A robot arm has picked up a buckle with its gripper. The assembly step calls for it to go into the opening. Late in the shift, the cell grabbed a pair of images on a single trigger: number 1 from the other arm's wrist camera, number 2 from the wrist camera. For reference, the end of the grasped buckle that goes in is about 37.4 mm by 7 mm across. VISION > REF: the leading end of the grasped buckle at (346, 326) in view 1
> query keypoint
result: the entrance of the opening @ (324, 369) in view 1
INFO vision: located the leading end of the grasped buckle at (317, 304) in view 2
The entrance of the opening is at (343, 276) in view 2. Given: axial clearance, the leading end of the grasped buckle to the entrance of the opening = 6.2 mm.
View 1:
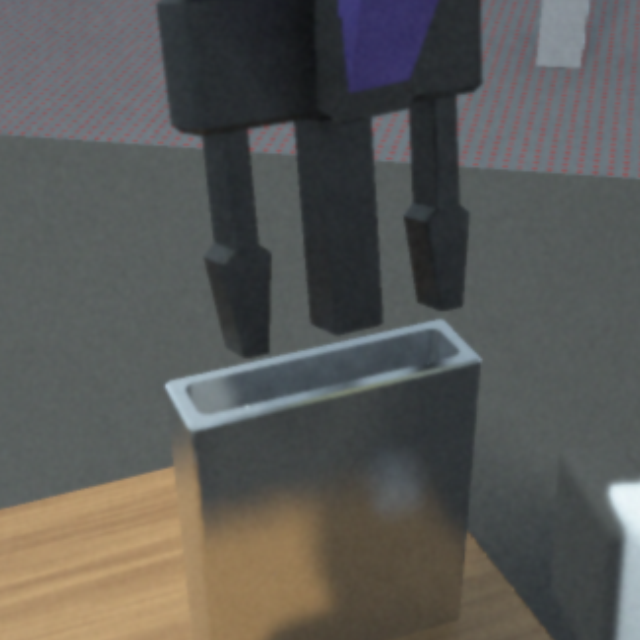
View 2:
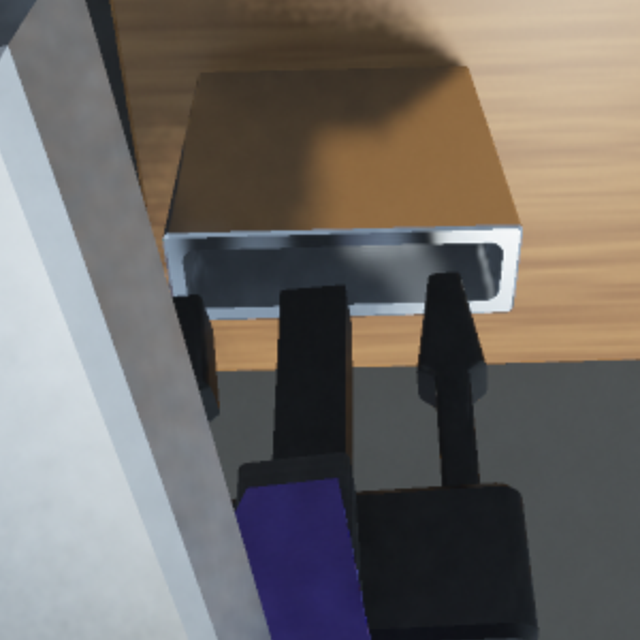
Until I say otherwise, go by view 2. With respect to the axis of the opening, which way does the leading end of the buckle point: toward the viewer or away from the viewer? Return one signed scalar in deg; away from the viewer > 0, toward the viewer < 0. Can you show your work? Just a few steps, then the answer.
If it were straight, the buckle would be seen about 34° from end-on
It's seen about 48° from end-on
Its rear end leans 48 - 34 = 14° away from the viewer, so its leading end points toward the viewer
=> -14
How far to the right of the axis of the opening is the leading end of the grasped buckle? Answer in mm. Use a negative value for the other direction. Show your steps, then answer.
Leading end at (317, 304), opening at (343, 276)
Gap along the axis ≈ 6.2 mm
Pushed straight in, it lands at (316, 276)
Its miss has a component of 27.2 px to the left
Scale that way ≈ 8.19 px/mm
Offset = 27.2 / 8.19 = 3.3 mm
=> -3.3
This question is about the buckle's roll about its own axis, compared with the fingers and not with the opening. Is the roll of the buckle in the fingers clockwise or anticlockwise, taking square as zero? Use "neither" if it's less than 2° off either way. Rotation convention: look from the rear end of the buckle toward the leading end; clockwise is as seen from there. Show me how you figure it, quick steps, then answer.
Across its leading end, its midline runs from (177, 316) to (461, 292)
Square in the fingers, that would run from (177, 317) to (461, 291)
So it's rolled about 0°
=> neither
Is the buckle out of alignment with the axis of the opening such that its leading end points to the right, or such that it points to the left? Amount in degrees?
Right, 2°
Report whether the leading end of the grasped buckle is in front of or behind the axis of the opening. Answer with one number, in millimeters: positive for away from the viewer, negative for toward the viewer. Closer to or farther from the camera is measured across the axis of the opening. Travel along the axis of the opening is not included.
-0.1
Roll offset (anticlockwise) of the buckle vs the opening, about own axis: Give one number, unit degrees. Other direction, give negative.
7
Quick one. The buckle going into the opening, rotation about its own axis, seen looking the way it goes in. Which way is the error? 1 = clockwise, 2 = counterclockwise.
2
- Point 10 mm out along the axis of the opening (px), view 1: (323, 306)
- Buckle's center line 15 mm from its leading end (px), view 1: (339, 216)
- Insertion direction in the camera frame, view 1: [0.04, 0.79, 0.61]
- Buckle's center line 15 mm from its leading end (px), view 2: (315, 408)
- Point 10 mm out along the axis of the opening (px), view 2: (346, 323)
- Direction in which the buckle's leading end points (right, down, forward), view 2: [0.00, -0.83, 0.55]
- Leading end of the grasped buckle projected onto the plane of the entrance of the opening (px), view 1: (346, 364)
